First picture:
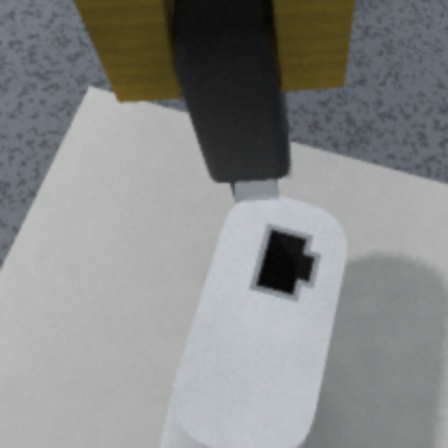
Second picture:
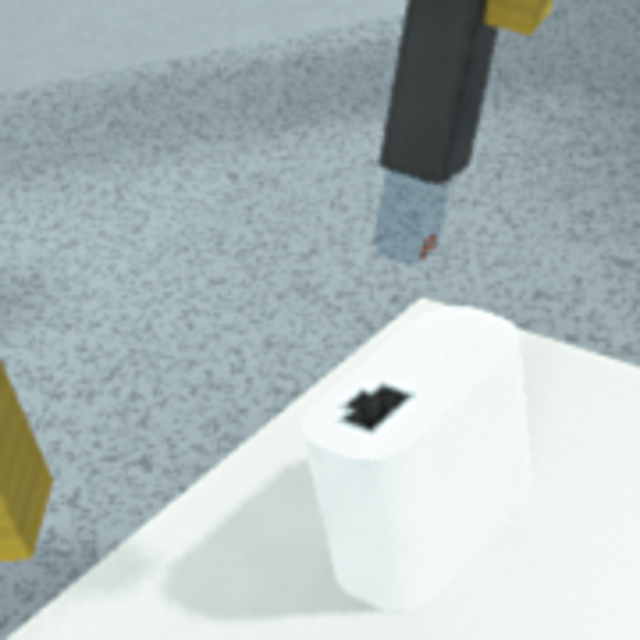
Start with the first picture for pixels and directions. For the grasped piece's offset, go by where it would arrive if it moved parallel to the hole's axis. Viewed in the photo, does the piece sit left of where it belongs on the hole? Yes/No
Yes
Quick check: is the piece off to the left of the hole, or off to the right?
It's off to the left.
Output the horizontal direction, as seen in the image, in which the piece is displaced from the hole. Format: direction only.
left
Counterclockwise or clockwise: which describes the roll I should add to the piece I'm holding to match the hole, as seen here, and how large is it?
Clockwise, 16.3°.
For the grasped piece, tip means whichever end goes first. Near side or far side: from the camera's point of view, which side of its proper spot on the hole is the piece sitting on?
Near side
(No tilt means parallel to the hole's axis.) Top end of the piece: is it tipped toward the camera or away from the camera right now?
toward
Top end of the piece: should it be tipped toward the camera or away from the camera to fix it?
away
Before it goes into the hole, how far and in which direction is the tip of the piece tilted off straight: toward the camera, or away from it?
18.5° away from the camera
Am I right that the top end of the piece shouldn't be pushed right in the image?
No
